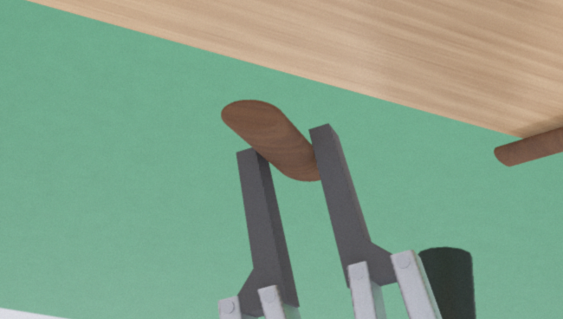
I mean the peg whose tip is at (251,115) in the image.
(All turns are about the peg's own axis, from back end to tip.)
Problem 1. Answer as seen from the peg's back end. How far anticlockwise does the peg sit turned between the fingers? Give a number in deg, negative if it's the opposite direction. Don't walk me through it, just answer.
26.3

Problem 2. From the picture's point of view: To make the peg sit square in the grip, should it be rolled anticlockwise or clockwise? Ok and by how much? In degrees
26.3 degrees anticlockwise

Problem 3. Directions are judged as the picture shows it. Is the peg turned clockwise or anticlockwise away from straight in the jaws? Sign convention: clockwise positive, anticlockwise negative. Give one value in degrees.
26.3

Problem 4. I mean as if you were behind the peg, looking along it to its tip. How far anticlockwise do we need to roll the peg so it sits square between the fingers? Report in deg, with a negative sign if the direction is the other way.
-26.3
